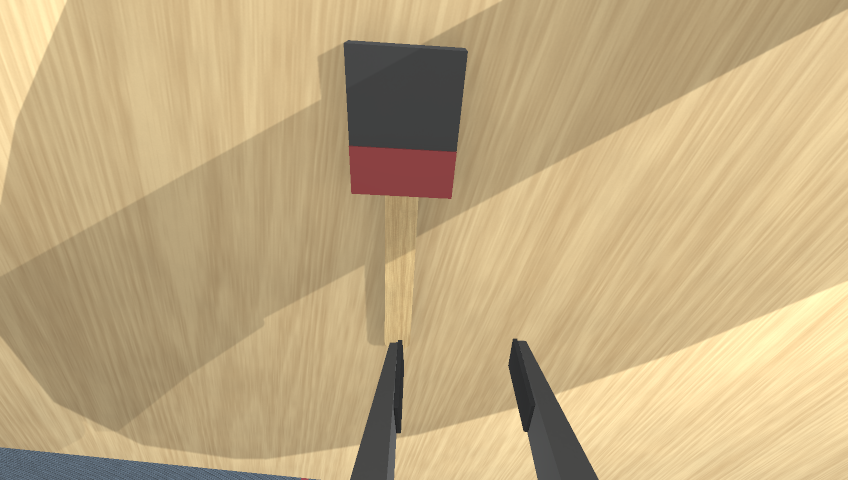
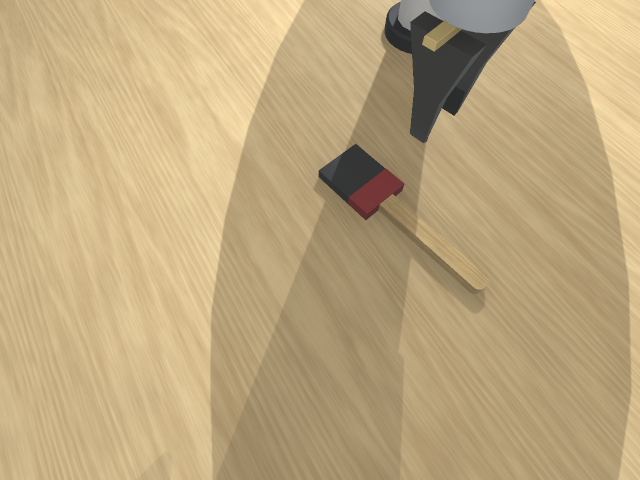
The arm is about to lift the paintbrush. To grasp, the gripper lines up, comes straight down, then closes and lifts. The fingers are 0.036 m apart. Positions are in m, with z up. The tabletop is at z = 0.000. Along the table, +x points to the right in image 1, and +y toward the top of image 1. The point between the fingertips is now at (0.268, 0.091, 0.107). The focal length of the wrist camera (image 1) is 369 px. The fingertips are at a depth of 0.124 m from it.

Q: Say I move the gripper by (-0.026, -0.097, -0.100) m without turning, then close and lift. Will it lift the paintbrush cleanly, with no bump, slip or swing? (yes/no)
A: yes

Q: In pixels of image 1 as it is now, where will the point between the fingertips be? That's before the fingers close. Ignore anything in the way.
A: (401, 330)

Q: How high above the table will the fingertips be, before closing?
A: 0.008 m
